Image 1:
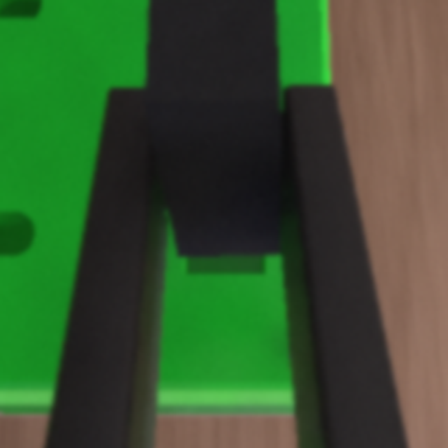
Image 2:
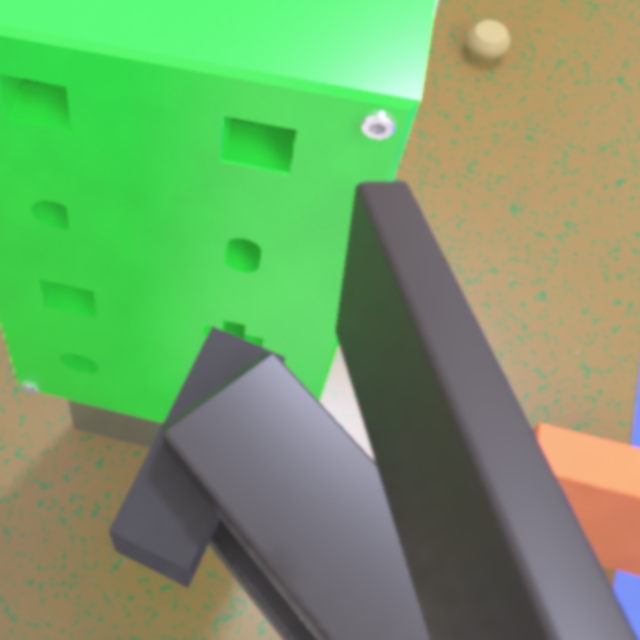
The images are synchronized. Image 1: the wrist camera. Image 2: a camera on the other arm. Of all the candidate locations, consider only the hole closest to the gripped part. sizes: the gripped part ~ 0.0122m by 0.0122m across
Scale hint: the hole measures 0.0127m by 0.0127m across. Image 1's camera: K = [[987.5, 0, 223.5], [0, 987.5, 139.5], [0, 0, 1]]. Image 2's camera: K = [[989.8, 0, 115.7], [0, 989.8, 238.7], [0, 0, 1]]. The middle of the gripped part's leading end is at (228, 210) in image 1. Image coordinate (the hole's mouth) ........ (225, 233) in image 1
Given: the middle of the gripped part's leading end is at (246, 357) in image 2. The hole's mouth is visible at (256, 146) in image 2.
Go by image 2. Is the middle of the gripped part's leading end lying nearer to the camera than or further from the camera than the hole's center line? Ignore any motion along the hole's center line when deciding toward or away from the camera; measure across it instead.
Nearer
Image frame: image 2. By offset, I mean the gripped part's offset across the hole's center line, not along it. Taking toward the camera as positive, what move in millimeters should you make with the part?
-0.8 mm
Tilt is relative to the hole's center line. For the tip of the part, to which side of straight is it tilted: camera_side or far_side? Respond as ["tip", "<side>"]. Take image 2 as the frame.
["tip", "camera_side"]
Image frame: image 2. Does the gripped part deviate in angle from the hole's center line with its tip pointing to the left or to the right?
Right
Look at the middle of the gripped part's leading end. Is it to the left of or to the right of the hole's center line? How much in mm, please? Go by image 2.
Right, 6.8 mm
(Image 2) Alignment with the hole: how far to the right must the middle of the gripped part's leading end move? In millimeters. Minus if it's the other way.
-6.8
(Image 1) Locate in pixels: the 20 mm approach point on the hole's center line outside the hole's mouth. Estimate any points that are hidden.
(224, 202)
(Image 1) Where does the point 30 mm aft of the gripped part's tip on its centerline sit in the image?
(215, 73)
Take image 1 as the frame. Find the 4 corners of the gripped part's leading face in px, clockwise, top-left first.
(179, 167), (276, 165), (279, 255), (177, 257)
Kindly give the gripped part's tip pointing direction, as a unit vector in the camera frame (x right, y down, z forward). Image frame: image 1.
[0.04, 0.50, 0.87]
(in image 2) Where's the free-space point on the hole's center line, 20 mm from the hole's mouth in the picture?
(233, 236)
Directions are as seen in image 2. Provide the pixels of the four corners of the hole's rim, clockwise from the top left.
(224, 117), (295, 130), (287, 173), (220, 160)
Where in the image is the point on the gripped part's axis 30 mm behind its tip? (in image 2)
(164, 529)
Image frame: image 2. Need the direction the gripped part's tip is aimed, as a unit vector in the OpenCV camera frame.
[0.46, -0.78, 0.43]
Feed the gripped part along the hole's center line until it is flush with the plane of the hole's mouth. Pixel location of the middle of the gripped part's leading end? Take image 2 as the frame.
(294, 152)
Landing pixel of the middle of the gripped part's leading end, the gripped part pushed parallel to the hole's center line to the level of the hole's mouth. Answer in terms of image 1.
(227, 274)
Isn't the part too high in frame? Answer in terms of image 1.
No
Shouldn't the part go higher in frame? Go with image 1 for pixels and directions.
Yes
